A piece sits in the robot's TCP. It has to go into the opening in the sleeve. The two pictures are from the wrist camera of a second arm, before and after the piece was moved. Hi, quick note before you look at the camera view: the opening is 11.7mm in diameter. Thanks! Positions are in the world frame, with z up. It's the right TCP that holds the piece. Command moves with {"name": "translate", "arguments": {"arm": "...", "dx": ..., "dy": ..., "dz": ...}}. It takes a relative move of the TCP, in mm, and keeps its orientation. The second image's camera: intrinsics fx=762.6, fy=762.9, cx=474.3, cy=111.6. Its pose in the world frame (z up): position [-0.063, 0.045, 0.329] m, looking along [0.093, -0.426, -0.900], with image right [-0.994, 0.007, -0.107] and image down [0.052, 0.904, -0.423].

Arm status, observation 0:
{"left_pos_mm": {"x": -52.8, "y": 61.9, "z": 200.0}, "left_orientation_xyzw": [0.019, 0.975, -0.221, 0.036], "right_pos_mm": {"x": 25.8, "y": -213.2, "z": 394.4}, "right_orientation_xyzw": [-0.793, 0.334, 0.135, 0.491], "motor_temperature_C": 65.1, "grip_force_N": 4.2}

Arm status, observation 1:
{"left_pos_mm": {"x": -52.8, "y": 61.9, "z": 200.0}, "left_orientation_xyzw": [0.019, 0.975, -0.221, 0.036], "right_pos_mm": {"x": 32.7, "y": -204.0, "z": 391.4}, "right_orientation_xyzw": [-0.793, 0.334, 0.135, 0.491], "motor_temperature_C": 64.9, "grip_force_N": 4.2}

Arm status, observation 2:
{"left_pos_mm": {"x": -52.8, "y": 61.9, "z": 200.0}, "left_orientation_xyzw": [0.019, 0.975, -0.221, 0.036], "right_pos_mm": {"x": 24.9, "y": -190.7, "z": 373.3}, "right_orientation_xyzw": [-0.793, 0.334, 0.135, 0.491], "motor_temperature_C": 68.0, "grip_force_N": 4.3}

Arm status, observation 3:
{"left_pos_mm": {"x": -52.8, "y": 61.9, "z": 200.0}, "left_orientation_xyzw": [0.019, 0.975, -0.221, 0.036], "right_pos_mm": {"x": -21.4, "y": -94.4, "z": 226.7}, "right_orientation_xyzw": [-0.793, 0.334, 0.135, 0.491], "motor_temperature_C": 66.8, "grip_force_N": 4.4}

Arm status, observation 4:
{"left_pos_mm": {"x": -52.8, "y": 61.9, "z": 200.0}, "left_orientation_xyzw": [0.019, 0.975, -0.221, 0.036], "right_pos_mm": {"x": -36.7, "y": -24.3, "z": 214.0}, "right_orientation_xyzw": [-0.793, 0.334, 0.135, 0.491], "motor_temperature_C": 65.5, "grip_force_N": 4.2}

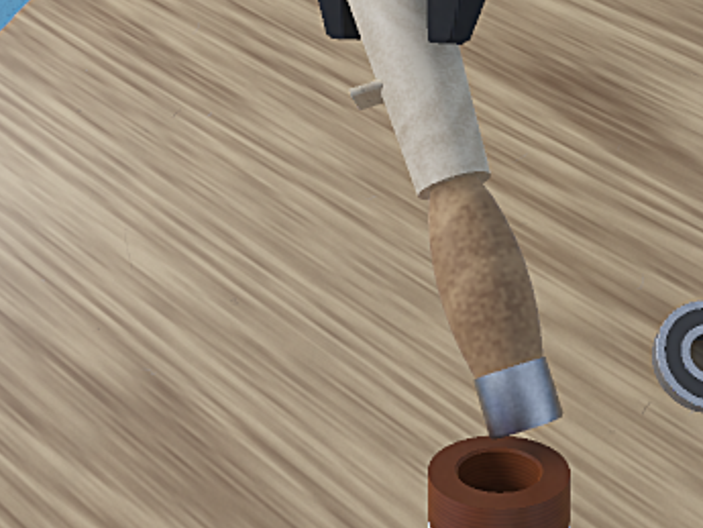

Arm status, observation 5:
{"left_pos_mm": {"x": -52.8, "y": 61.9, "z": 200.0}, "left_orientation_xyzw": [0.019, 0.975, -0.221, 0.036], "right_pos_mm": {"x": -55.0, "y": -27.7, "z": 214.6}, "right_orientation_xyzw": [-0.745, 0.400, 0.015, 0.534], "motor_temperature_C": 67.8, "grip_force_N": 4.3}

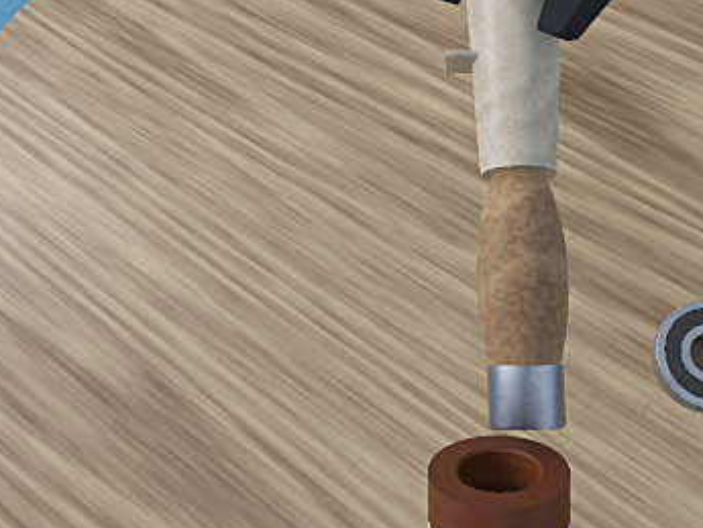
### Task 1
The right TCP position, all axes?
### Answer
{"x": -55.0, "y": -27.7, "z": 214.6}
